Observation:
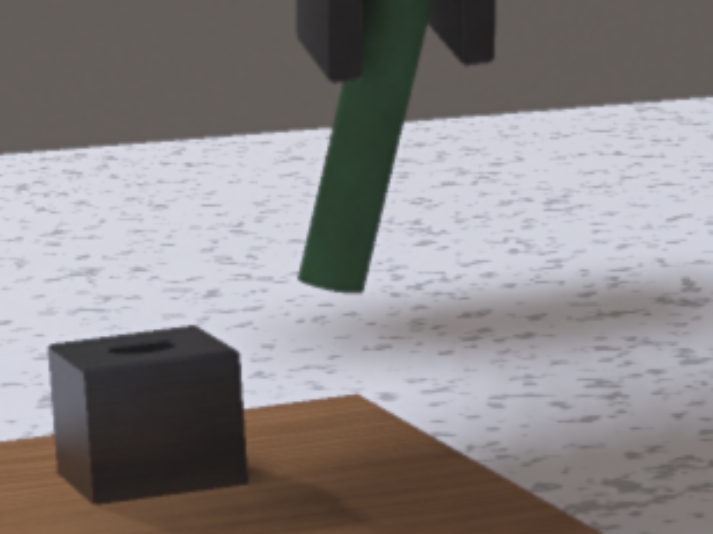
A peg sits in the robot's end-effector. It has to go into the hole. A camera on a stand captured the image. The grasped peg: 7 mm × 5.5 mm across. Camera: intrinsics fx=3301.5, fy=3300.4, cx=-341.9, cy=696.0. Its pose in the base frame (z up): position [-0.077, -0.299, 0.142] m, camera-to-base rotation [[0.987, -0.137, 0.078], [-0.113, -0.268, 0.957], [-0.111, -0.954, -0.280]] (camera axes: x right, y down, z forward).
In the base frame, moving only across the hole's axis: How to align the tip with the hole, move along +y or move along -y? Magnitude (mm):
+y, 42.7 mm
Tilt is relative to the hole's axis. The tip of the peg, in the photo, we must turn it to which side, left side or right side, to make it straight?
right
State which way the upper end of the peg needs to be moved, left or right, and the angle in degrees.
Left, 15.9 degrees
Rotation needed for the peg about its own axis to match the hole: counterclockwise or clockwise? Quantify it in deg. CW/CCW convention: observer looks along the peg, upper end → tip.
Counterclockwise, 4.1°
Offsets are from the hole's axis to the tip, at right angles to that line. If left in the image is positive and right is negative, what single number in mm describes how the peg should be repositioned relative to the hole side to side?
+21.1 mm
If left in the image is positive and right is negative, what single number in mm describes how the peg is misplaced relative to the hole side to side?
-21.1 mm
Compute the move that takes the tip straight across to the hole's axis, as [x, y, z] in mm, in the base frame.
[-10.2, 42.7, 0.0]
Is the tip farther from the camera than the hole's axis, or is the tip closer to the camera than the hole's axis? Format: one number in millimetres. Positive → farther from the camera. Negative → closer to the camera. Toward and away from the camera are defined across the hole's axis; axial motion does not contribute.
-38.5
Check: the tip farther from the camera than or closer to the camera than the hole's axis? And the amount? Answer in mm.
Closer, 38.5 mm
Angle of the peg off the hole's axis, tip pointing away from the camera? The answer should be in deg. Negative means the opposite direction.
+0.7
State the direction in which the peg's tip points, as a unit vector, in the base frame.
[-0.26, 0.08, -0.96]
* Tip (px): [330, 285]
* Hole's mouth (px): [141, 346]
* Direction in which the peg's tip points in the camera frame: [-0.16, 0.93, 0.33]
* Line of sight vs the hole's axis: 78.9°
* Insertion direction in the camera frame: [0.11, 0.95, 0.28]
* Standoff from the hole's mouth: 12.4 mm
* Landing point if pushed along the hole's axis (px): [336, 400]
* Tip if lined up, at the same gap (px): [134, 242]
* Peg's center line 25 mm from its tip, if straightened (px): [317, 45]
